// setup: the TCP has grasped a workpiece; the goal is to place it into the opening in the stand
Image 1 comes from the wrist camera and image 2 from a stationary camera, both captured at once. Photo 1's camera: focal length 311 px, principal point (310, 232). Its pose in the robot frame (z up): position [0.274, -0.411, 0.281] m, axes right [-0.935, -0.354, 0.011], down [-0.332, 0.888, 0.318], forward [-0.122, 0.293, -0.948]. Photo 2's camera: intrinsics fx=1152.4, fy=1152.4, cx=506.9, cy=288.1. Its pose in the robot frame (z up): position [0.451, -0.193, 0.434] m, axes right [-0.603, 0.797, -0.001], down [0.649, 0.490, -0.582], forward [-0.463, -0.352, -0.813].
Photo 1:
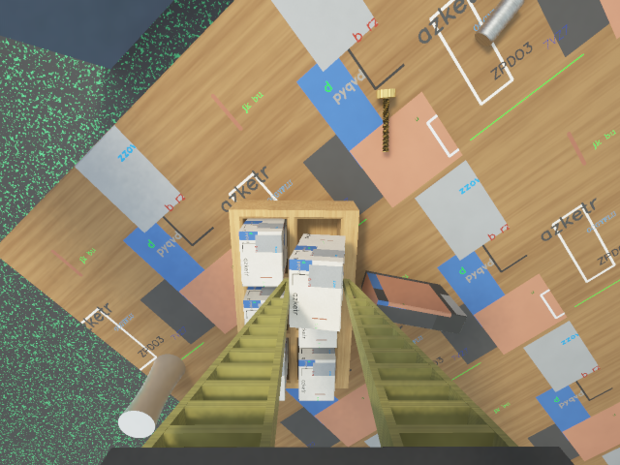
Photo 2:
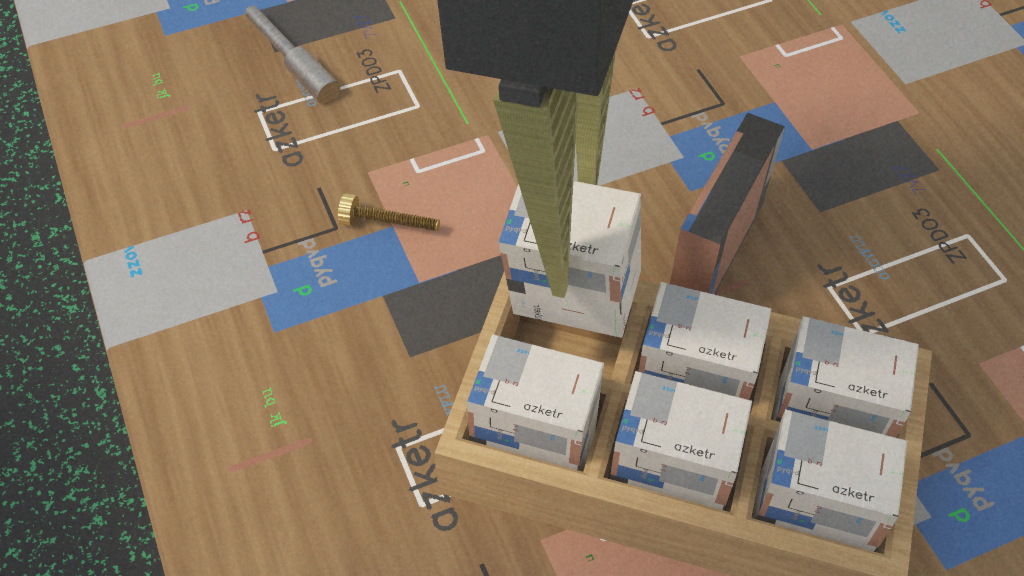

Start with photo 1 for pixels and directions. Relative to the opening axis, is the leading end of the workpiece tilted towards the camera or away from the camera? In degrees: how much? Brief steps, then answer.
Leading end at (323, 262)
50 mm back along its center line: (315, 292)
If it were straight, that would be at (328, 297)
The difference has a component of 5.9 px towards the camera
At about 1.51 px/mm, that's 5.9 / 1.51 = 3.9 mm
Its tail end leans asin(3.9 / 50) = 4° that way, so its leading end points away from the camera
Answer: Away, 4°
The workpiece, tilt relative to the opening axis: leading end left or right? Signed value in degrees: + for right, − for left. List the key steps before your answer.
Leading end at (323, 262)
50 mm back along its center line: (315, 292)
If it were straight, that would be at (328, 297)
The difference has a component of 11.5 px left
At about 1.71 px/mm, that's 11.5 / 1.71 = 6.7 mm
Its tail end leans asin(6.7 / 50) = 8° that way, so its leading end points right
Answer: 8
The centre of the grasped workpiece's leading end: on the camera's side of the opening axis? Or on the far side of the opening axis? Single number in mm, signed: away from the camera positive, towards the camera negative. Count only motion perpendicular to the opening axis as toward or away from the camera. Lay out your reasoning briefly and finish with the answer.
Photo 1: leading end at (323, 262), opening at (318, 248)
Photo 2: leading end at (577, 292), opening at (564, 325)
Let g be the gap along the axis, d the offset away from photo 1's camera, and s the offset to the right in photo 1
s ≈ 2.6 mm
In photo 1 it looks 11.0 mm out along the axis: 0.37 g + 0.93 d - 0.01 s = 11.0
In photo 2 it looks 13.1 mm out along the axis: 0.56 g - 0.07 d + 0.83 s = 13.1
Solving: g = 20.0 mm, d = 3.9 mm
Answer: 3.9
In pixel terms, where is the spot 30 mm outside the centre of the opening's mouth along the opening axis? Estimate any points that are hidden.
(320, 263)
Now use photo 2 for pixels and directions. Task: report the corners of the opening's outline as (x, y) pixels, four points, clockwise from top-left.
(520, 278), (632, 305), (611, 375), (495, 345)
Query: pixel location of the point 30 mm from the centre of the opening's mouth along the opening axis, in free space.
(567, 281)
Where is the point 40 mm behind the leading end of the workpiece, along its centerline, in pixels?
(572, 239)
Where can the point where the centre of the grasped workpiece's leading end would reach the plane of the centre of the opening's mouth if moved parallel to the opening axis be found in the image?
(575, 321)
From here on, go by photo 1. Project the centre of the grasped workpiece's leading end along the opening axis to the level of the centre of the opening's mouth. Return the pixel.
(322, 252)
